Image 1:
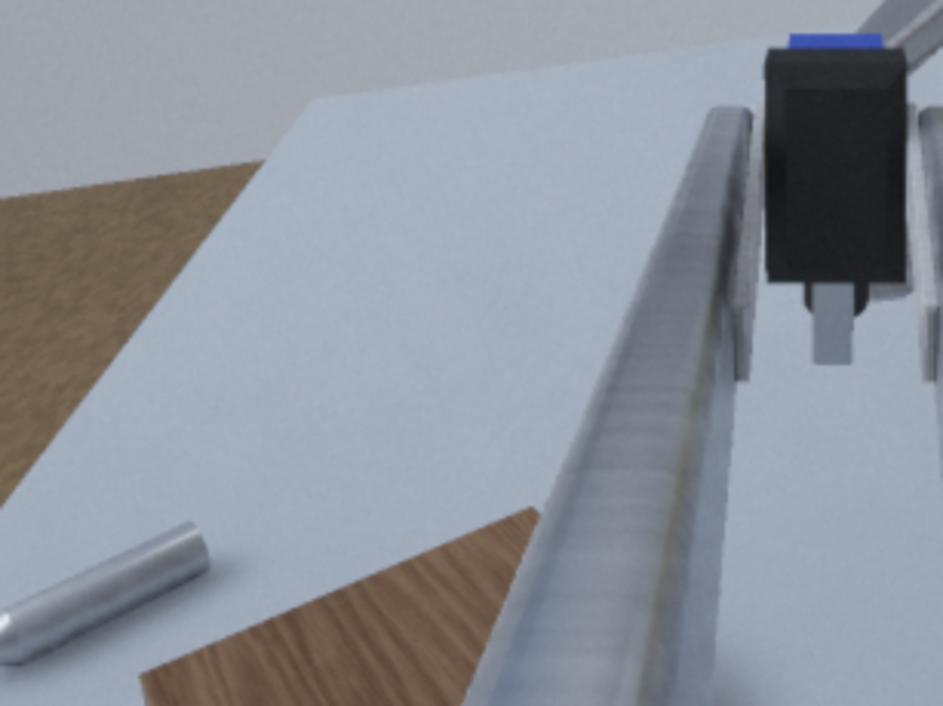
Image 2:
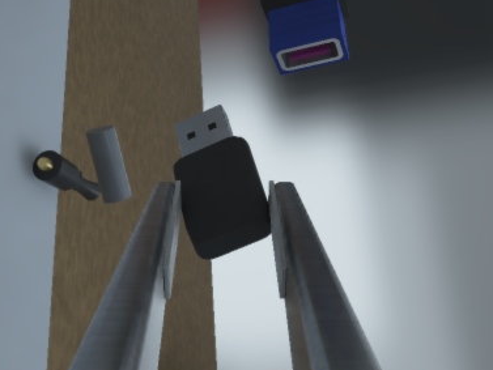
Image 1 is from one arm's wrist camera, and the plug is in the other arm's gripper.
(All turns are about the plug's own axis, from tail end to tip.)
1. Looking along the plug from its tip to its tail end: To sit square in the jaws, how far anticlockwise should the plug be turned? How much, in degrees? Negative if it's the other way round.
22
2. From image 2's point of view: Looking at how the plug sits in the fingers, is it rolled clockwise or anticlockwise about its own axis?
anticlockwise
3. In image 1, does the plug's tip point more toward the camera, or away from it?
toward
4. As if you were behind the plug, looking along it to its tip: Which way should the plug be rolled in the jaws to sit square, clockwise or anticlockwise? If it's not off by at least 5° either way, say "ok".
clockwise
